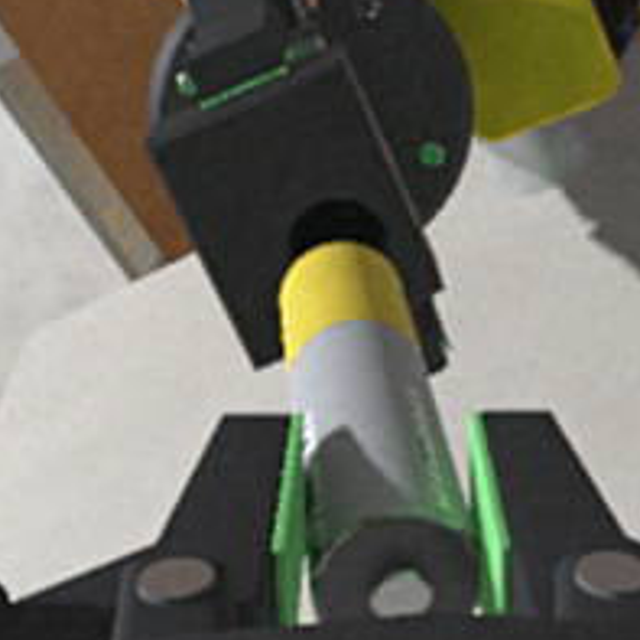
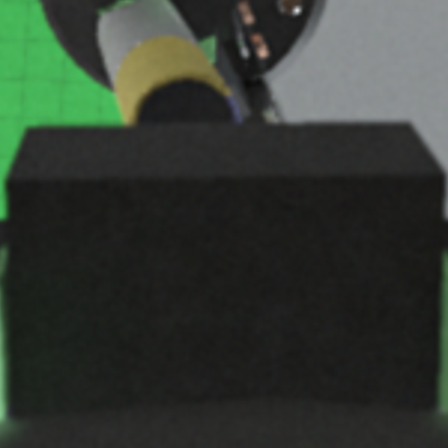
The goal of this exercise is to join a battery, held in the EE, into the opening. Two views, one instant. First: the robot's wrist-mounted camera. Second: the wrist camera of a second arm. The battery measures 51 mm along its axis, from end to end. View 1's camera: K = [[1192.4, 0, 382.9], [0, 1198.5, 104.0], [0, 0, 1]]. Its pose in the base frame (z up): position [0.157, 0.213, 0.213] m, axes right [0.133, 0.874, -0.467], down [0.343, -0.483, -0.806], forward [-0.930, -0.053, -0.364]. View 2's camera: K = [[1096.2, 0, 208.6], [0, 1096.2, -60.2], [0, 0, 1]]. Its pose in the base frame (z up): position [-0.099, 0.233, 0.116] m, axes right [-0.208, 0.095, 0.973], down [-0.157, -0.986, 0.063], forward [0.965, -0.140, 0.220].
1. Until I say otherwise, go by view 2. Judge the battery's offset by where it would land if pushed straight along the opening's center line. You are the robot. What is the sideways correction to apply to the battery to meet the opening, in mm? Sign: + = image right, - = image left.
-3.4 mm

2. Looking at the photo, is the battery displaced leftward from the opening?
No

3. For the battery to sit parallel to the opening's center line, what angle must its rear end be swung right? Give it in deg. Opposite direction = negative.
+8.2

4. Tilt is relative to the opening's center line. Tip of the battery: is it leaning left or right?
Right.

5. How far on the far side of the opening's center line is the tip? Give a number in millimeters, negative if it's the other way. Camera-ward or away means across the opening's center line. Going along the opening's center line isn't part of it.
-1.4

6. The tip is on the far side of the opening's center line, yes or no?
No

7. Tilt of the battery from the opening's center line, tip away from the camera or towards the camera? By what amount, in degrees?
1.4 degrees away
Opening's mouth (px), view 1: (338,248)
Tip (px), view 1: (340,296)
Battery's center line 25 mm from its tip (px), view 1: (364,413)
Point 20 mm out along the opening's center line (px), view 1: (340,298)
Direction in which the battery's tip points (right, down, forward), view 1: [-0.13, -0.31, 0.94]
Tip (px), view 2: (185,127)
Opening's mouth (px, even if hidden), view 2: (156,231)
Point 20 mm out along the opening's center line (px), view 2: (158,163)
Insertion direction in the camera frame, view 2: [0.04, 0.14, -0.99]
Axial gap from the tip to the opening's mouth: 29.0 mm
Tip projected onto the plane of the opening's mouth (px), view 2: (189,217)
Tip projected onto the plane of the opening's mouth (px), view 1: (337,224)

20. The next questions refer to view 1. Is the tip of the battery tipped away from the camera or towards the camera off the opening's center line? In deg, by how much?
7.1 degrees towards

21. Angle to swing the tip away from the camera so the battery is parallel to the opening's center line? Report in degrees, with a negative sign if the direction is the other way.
+7.1
